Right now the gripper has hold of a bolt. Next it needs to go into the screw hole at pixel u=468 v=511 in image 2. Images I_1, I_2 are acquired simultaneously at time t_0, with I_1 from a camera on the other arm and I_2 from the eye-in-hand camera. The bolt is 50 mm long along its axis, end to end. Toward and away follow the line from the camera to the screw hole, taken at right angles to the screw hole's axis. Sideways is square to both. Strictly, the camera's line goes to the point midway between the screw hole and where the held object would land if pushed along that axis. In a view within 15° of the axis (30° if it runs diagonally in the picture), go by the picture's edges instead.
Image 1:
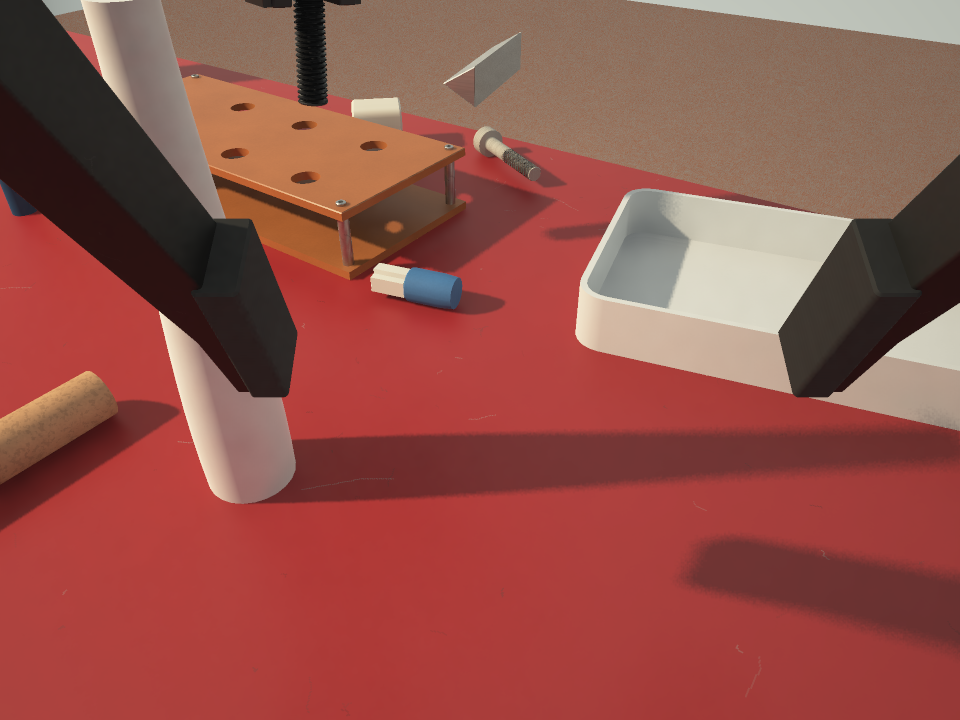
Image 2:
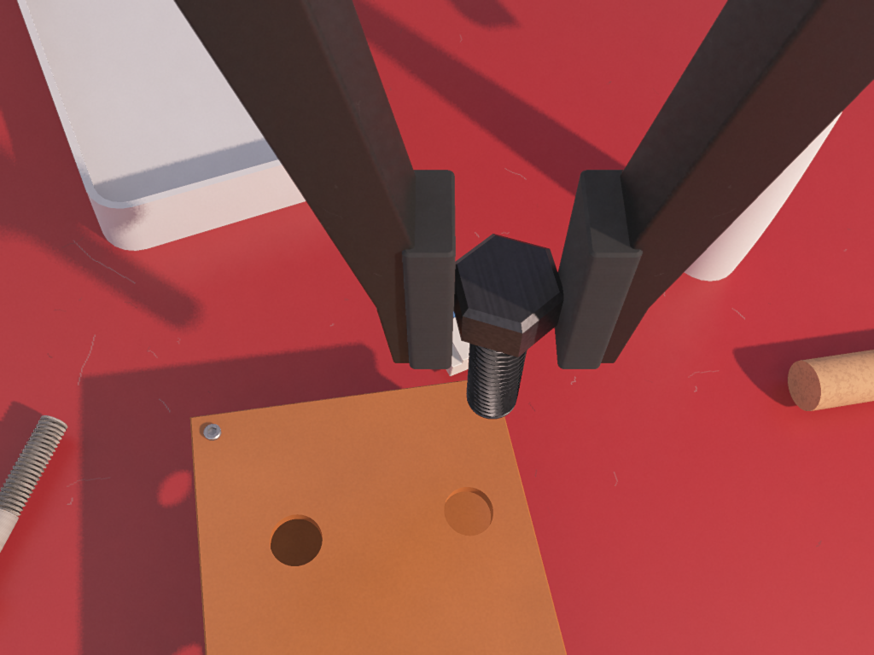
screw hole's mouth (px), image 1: x=305, y=177
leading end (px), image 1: x=313, y=102
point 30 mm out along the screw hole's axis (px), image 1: x=294, y=109
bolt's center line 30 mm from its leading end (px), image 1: x=309, y=20
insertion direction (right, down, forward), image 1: [0.00, 0.79, 0.61]
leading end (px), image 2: x=491, y=396
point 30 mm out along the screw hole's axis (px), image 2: x=488, y=471
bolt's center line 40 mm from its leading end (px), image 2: x=503, y=305
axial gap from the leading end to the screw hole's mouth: 37 mm
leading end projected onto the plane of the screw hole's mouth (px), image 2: x=467, y=454
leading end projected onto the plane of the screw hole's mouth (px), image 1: x=325, y=188
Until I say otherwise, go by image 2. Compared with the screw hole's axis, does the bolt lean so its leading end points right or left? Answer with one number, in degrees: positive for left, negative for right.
-6
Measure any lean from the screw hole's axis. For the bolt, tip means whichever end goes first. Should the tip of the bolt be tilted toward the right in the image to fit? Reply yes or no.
no
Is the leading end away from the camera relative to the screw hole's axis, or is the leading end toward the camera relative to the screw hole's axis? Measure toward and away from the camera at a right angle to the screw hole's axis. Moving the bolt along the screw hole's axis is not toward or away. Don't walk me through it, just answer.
away
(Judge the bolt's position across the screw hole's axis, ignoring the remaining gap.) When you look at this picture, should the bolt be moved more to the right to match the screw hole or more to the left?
right
